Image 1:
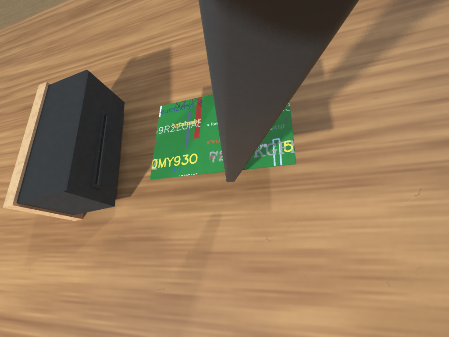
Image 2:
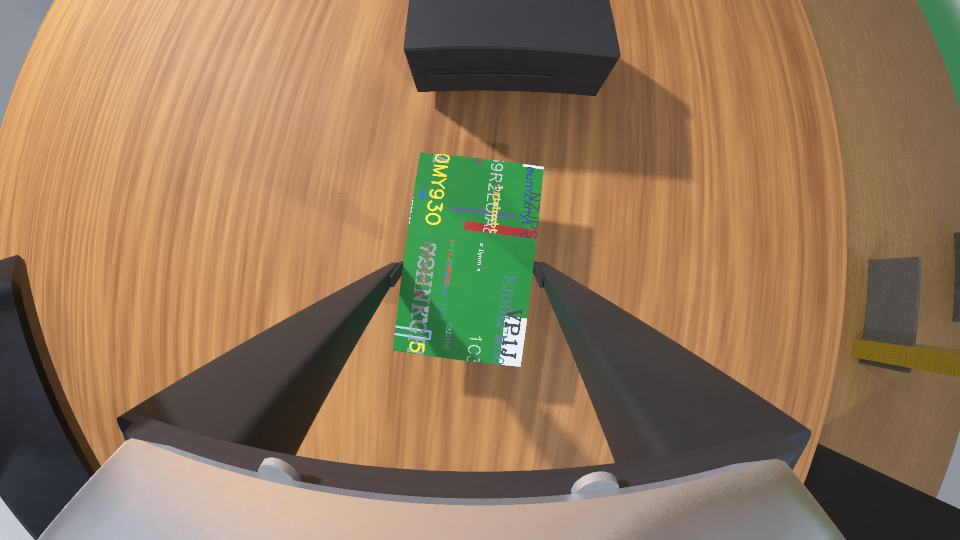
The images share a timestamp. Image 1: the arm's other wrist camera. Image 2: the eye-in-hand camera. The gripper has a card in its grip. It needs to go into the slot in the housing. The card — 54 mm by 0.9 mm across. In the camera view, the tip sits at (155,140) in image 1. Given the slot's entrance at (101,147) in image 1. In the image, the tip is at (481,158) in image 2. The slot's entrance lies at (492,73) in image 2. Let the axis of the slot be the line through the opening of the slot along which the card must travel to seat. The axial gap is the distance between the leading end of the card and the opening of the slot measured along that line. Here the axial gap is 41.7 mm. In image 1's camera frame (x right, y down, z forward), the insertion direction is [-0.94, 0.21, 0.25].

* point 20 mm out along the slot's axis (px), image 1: (125,140)
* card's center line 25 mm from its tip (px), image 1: (189,134)
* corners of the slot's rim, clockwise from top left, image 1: (105,115), (106,116), (98,183), (96,182)
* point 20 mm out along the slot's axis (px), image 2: (492,111)
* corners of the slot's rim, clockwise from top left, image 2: (434,73), (550,75), (549,76), (434,75)
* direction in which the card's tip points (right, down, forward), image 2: [0.12, -0.99, 0.04]
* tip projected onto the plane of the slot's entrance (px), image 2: (481,76)
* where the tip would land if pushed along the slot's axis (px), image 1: (104,155)

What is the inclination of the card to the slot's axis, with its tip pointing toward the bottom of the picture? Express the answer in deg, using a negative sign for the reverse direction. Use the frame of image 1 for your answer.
-5

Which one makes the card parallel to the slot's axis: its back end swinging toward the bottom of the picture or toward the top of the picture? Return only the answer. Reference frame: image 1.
up

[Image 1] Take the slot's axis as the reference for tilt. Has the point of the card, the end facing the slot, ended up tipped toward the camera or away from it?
Away from it

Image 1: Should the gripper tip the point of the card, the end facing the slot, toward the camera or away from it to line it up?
Toward the camera

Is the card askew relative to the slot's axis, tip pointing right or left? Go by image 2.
right

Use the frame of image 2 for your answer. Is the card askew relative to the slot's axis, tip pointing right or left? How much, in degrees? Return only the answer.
7° right
